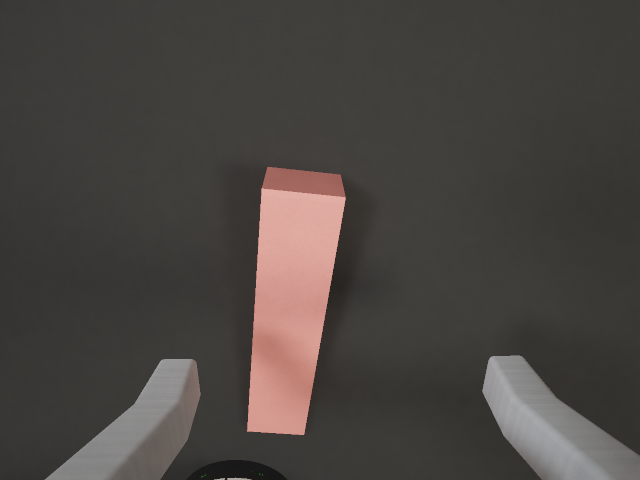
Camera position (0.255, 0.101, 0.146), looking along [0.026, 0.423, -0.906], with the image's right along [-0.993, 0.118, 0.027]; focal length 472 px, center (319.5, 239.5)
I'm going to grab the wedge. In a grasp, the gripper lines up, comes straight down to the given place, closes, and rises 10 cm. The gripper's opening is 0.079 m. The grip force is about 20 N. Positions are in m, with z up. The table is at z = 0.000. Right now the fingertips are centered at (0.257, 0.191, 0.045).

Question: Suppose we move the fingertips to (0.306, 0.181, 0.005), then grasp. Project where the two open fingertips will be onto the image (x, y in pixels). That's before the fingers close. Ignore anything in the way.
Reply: (74, 292) and (305, 290)

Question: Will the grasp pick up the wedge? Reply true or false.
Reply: false

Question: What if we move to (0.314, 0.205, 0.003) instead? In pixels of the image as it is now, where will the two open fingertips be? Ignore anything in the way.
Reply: (78, 347) and (292, 345)

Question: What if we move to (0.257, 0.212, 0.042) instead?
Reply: (217, 426) and (479, 422)

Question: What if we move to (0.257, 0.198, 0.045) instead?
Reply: (204, 399) and (484, 395)
